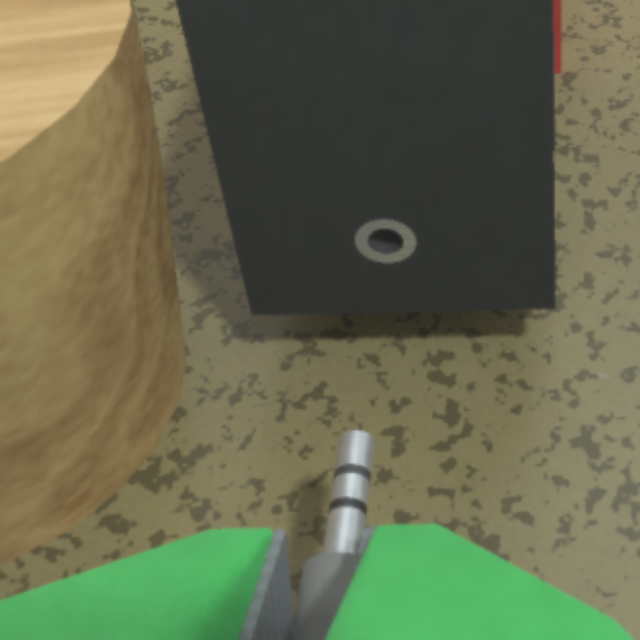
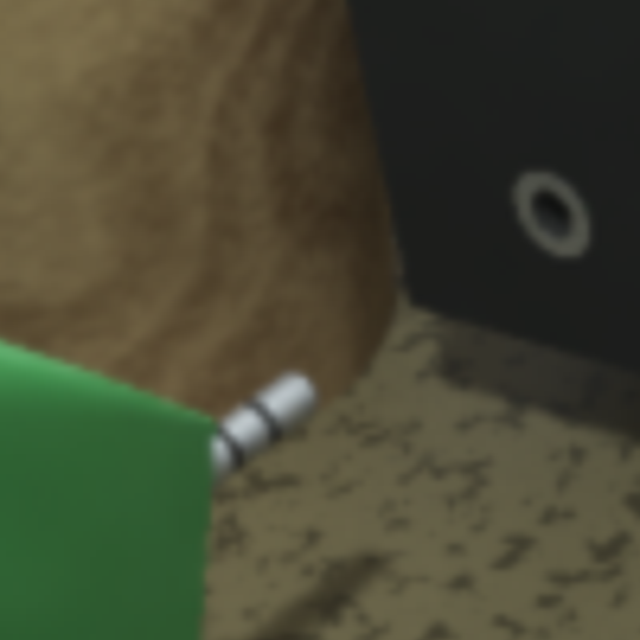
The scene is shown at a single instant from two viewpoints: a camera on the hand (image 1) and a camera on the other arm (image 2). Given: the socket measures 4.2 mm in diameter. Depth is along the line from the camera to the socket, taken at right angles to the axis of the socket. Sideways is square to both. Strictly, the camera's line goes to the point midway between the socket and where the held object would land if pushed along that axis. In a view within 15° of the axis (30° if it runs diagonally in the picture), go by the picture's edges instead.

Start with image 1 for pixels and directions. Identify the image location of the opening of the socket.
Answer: [385, 241]
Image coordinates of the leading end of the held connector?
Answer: [357, 437]
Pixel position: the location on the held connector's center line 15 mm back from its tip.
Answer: [337, 582]
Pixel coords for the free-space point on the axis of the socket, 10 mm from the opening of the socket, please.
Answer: [376, 306]
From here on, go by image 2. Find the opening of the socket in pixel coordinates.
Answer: [552, 214]
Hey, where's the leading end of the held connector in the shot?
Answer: [304, 392]
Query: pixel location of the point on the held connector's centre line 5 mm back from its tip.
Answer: [253, 428]
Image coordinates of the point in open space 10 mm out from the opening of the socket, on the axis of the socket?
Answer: [464, 277]
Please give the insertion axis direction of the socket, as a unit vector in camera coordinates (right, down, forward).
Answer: [0.63, -0.38, 0.67]
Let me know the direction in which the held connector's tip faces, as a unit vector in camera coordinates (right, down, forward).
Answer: [0.63, -0.38, 0.67]
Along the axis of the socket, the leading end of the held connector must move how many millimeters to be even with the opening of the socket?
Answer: 26.7 mm
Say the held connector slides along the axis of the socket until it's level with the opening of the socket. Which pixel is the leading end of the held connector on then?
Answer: [551, 213]
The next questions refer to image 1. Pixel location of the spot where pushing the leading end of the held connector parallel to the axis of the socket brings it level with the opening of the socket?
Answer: [384, 241]
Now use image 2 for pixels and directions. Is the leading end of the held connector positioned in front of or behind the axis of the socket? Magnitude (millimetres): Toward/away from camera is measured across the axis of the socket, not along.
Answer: Behind, 0.1 mm
